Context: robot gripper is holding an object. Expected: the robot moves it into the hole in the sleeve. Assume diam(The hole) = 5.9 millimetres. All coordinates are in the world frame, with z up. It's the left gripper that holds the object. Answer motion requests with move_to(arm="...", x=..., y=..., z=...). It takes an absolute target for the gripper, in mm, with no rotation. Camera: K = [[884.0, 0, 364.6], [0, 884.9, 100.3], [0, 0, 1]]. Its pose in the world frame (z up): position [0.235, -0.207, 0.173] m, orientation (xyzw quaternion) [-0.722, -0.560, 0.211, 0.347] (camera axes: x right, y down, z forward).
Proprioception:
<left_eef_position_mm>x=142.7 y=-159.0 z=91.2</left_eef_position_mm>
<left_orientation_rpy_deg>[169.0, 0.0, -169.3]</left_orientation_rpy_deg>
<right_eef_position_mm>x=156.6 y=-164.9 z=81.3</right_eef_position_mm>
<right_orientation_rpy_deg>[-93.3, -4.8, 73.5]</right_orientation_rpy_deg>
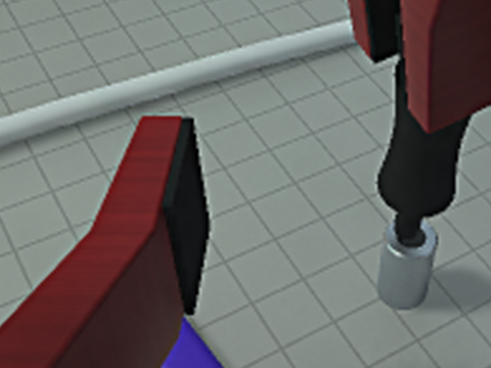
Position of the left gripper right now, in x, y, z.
x=142.7 y=-159.0 z=91.2
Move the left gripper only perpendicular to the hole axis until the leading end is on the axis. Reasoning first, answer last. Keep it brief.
Now at x=142.7 y=-159.0 z=91.2
Move by x=0.6 y=1.0 z=0.0
x: 142.7 + 0.6 = 143.3
y: -159.0 + 1.0 = -158.0
z: 91.2 + 0.0 = 91.2
Final answer: move_to(arm="left", x=143.3, y=-158.0, z=91.2)
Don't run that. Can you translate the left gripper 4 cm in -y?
move_to(arm="left", x=142.7, y=-199.0, z=91.2)
